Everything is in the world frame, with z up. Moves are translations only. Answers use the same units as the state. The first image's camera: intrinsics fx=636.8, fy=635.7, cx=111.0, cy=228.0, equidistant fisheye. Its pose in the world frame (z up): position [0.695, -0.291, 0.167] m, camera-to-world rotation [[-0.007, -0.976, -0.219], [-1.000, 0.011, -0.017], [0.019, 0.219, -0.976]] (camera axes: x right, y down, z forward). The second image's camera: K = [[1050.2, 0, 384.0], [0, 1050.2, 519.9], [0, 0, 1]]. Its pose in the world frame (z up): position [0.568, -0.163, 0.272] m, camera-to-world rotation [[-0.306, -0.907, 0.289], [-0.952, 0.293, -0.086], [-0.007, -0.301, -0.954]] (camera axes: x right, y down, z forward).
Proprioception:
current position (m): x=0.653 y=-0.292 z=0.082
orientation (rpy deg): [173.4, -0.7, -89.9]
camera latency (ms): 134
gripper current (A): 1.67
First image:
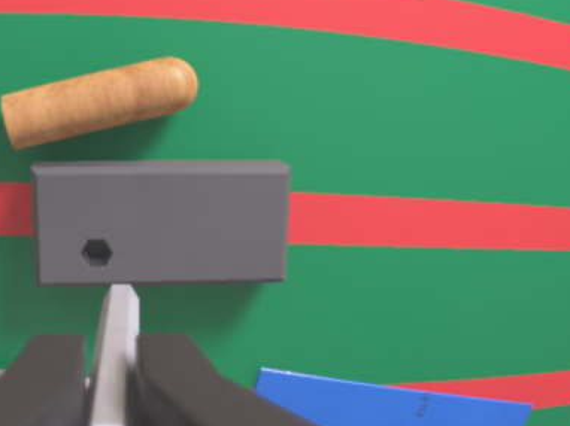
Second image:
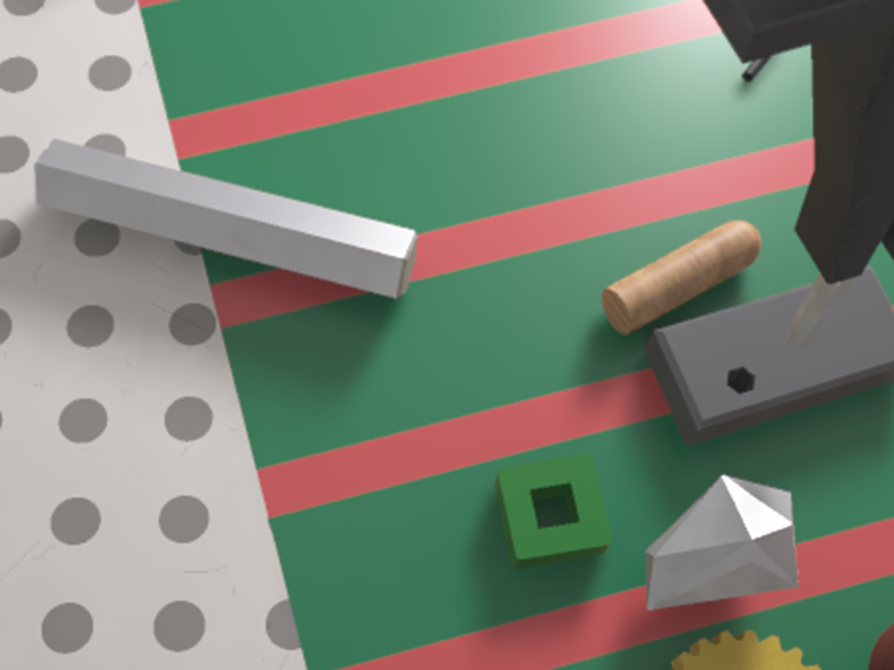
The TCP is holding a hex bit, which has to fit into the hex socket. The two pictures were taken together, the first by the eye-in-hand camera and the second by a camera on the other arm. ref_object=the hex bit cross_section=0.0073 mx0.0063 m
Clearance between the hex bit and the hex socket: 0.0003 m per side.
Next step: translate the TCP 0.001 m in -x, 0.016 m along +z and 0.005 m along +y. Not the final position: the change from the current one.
x=-0.001 y=0.005 z=0.016

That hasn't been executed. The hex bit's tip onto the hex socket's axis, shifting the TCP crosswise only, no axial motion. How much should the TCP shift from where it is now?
x=0.003 y=0.005 z=0.000
